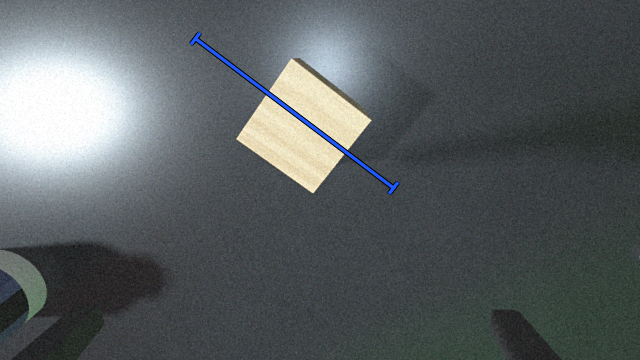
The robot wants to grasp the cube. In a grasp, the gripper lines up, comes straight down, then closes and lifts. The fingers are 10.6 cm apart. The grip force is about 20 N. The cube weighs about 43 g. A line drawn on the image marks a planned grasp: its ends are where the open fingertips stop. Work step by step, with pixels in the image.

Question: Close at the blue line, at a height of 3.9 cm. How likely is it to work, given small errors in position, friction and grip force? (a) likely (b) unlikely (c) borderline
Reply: Open fingertips: (195, 38) and (393, 187)
Way in: clear.
The fingers overlap it by 0.3 cm from their tips.
Width at the pads: 4.1 cm
Once gripped, the pads press on it head-on.
Weight: about 43 g
Center of mass: (305, 121), 0.3 cm horizontally from the middle of where it's gripped
The pads can hold that.
Answer: a
